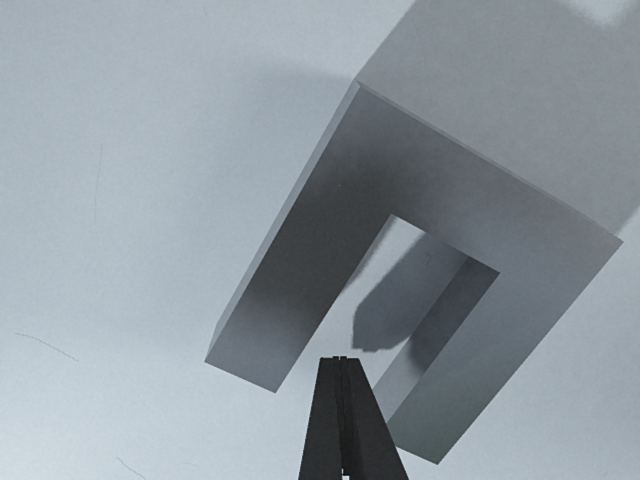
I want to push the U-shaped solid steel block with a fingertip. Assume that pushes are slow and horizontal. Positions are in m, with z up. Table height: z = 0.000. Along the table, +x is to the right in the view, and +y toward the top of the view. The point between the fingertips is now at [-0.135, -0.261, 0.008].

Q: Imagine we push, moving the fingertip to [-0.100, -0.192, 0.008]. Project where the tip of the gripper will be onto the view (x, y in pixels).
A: [480, 143]

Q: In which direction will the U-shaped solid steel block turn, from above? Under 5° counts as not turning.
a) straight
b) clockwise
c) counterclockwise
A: a

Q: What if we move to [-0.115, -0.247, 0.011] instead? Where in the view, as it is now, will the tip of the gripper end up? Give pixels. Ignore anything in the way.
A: [409, 343]
